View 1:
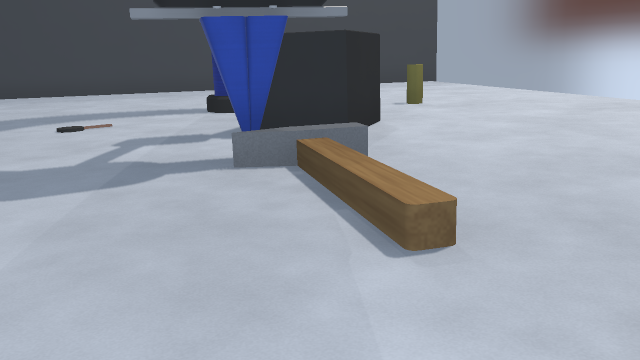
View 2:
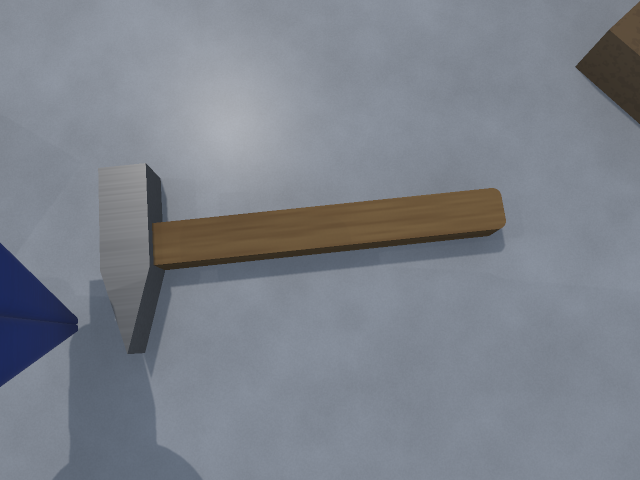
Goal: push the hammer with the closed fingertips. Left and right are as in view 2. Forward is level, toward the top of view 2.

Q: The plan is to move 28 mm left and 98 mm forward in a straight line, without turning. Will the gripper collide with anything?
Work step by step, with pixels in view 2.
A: Path of the gripper's tip: (73, 325) to (35, 119)
Height above the table: 9 mm to 9 mm
Nothing is in the way.
Answer: No.
